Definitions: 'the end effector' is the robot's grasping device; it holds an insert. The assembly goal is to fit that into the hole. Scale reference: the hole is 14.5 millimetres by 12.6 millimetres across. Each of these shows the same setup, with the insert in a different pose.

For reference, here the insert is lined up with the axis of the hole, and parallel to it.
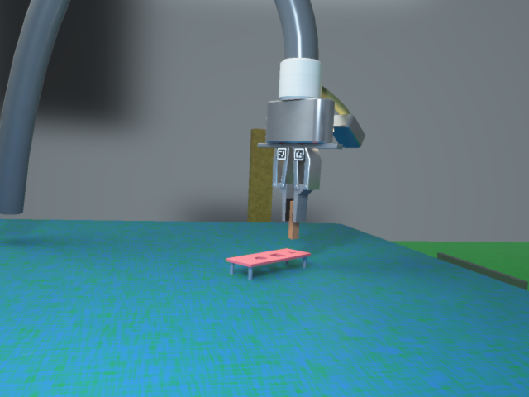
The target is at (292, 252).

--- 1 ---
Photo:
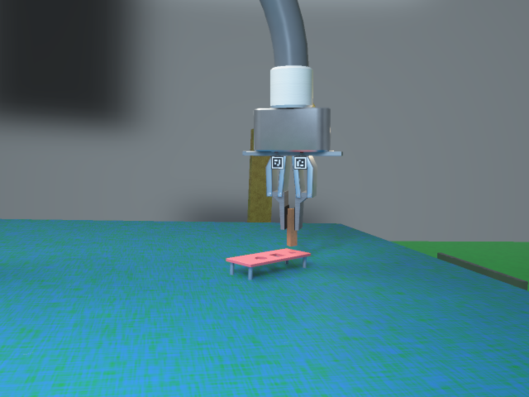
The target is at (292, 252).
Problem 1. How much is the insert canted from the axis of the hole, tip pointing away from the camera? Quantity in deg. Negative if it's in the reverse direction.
-2
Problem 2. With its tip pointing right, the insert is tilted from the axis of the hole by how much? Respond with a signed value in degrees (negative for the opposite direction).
+2
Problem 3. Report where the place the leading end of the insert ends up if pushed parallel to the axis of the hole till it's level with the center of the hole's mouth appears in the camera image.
(291, 252)
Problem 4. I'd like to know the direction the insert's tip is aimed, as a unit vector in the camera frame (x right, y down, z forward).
[-0.01, 1.00, 0.04]

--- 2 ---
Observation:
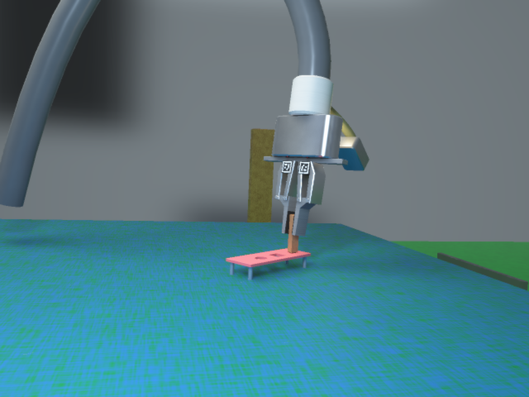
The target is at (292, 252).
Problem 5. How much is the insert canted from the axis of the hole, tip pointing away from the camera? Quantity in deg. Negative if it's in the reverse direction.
0
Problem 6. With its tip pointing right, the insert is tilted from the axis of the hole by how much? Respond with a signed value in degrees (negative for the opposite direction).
0
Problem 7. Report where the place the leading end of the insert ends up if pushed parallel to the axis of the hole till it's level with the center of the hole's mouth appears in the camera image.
(292, 252)
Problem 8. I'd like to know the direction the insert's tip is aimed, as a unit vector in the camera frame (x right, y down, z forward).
[-0.05, 1.00, 0.08]

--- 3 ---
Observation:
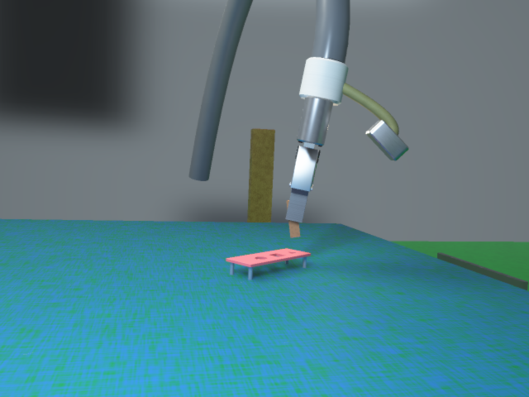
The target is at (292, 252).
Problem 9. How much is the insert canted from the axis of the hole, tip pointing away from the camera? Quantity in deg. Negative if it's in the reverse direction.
-2
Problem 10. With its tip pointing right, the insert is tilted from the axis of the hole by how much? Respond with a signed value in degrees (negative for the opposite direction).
+9
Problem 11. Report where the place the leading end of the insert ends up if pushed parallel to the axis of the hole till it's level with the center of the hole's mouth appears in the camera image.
(293, 252)
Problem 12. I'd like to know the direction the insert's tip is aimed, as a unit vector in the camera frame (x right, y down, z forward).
[0.11, 0.99, 0.03]

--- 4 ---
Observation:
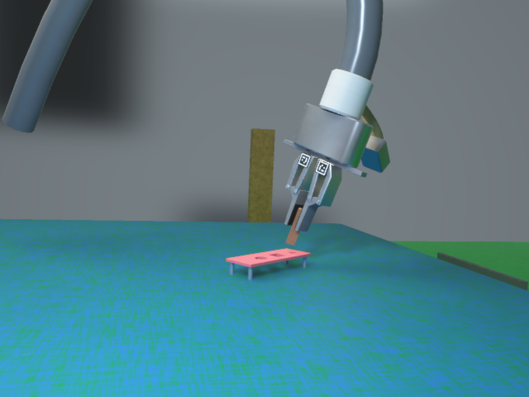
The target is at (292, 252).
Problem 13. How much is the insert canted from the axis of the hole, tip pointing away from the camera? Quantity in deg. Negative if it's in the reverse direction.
+6
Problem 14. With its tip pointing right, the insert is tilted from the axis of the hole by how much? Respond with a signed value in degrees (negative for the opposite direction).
-18
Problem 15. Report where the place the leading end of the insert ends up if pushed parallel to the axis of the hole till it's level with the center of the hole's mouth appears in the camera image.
(288, 251)
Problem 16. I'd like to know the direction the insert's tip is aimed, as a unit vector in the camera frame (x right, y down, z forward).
[-0.34, 0.92, 0.19]

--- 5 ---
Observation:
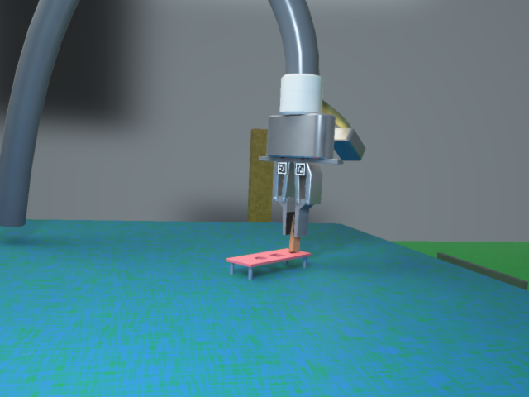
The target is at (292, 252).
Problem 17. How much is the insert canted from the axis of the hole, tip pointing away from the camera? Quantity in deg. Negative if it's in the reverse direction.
-16
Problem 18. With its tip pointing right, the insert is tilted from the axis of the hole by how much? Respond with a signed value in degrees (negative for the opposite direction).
-3
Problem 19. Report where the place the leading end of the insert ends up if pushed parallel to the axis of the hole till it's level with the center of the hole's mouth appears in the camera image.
(293, 253)
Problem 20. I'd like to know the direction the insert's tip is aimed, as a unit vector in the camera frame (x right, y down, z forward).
[-0.11, 0.98, -0.19]

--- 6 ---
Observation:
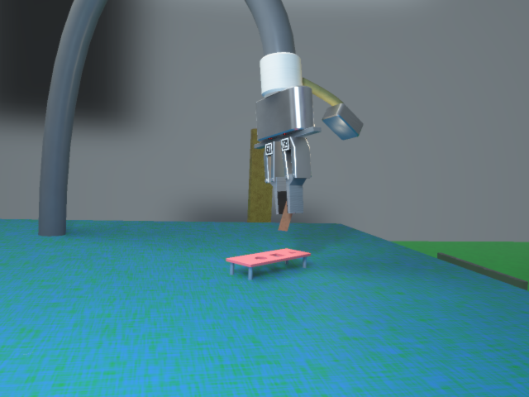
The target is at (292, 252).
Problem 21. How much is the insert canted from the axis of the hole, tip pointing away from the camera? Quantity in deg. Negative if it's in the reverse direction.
+11
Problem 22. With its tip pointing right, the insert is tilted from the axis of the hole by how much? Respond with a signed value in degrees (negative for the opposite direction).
-13
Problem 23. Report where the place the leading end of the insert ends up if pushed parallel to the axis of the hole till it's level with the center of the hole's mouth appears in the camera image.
(280, 251)
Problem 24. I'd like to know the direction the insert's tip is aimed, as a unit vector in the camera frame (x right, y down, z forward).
[-0.26, 0.93, 0.28]

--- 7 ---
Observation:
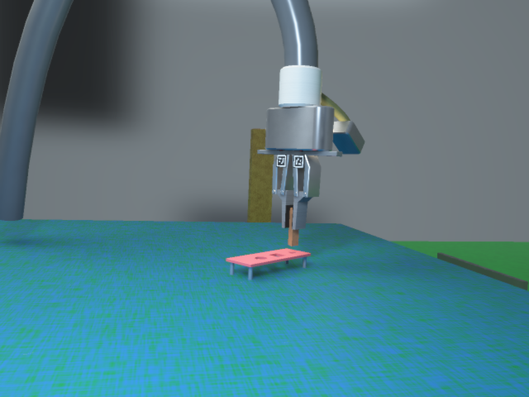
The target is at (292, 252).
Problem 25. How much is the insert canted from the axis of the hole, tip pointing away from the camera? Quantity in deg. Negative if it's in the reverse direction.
0
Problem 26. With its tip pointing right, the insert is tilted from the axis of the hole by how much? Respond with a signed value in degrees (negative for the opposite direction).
0
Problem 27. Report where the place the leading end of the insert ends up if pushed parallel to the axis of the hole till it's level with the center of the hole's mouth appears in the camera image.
(292, 252)
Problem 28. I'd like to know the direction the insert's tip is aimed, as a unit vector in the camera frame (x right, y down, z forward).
[-0.04, 1.00, 0.08]
